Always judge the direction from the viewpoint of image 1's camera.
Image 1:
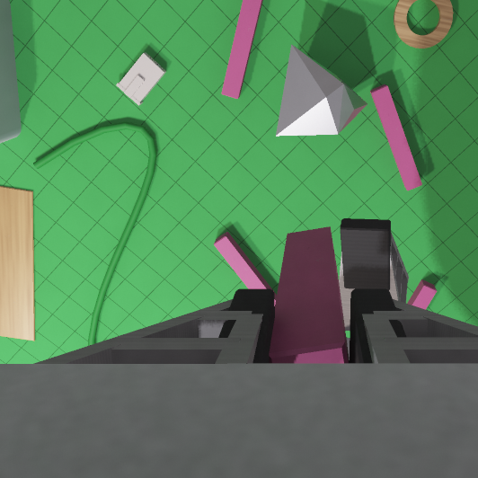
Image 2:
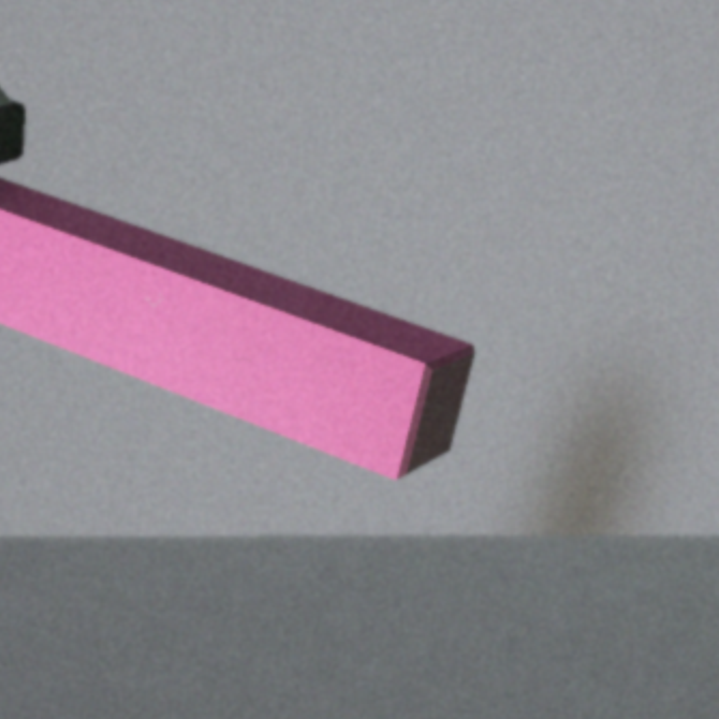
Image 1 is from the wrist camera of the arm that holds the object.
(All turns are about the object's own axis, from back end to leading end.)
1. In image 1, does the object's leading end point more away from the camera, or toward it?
Away

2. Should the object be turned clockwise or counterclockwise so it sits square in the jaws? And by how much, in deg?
9° clockwise

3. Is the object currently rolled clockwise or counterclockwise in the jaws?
Counterclockwise
